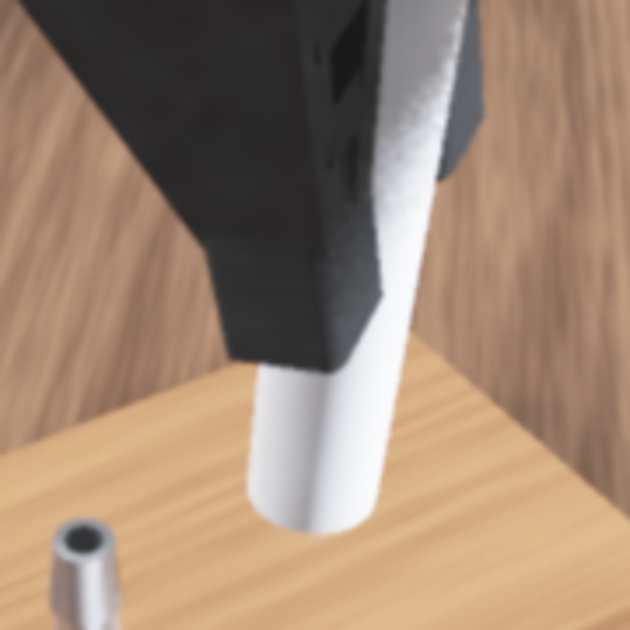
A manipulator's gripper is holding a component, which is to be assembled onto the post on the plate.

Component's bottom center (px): (310, 492)
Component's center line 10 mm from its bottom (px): (324, 389)
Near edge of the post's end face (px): (80, 563)
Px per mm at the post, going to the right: 12.7
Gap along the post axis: 4.2 mm
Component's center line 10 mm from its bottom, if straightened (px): (324, 389)
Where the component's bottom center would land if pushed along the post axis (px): (305, 531)
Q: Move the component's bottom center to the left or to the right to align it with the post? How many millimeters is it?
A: Left, 17.1 mm
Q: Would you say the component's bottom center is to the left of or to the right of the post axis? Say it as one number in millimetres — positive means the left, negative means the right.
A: -17.1
